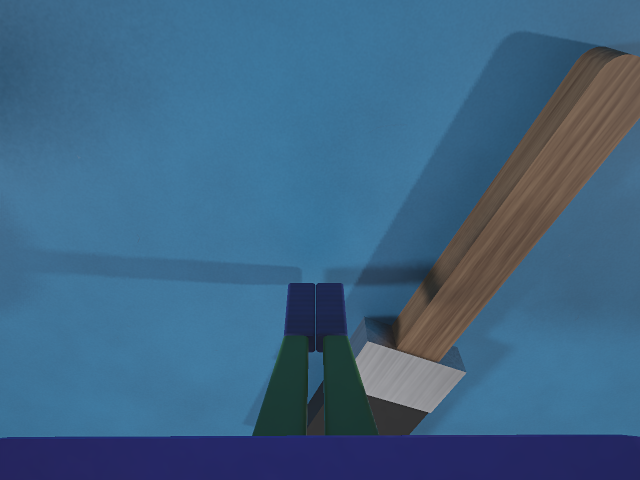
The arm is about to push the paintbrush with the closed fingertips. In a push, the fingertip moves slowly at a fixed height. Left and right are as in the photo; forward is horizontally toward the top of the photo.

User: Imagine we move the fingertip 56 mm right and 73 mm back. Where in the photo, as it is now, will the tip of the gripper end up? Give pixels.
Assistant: (445, 422)

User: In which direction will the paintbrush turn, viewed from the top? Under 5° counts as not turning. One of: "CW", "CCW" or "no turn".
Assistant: CCW
